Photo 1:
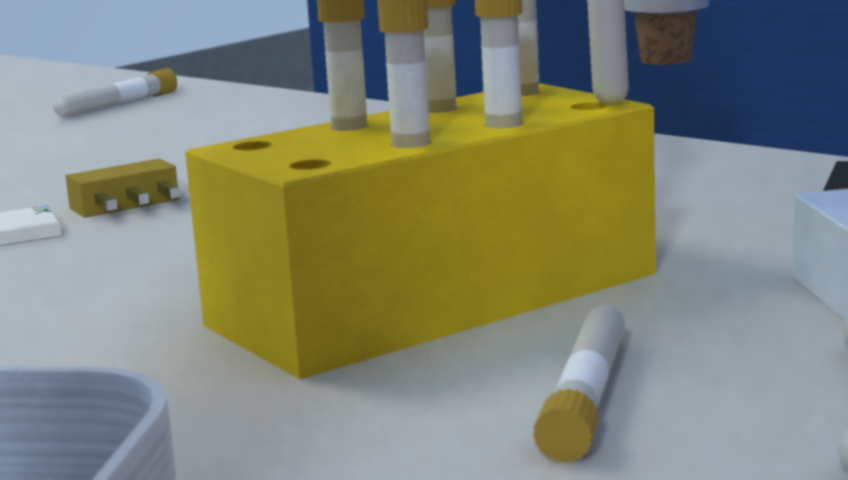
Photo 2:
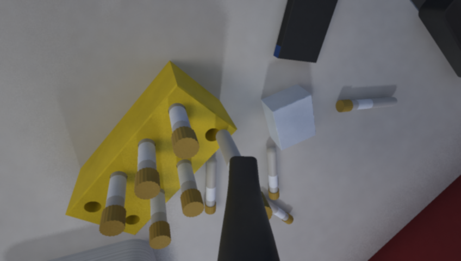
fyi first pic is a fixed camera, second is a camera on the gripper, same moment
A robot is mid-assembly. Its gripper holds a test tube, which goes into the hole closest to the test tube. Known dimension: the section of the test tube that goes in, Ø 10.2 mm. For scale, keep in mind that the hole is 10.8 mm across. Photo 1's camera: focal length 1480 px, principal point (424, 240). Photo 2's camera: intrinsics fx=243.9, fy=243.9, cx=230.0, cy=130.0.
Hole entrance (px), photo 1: (589, 106)
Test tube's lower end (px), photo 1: (611, 104)
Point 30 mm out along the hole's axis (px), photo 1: (586, 1)
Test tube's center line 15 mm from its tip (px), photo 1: (608, 52)
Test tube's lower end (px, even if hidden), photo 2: (221, 133)
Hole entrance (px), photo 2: (212, 134)
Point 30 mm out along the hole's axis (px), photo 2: (224, 161)
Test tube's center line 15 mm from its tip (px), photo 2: (226, 144)
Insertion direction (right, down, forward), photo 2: [-0.29, -0.51, 0.81]
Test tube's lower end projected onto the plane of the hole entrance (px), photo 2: (221, 133)
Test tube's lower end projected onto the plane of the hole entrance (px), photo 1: (611, 105)
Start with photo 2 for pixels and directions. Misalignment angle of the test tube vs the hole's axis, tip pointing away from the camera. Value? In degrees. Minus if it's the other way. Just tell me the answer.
2
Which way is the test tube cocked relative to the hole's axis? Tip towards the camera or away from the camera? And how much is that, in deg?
2 degrees away
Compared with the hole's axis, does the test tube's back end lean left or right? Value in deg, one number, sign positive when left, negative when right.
1
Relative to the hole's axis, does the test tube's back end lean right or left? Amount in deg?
1 degree left
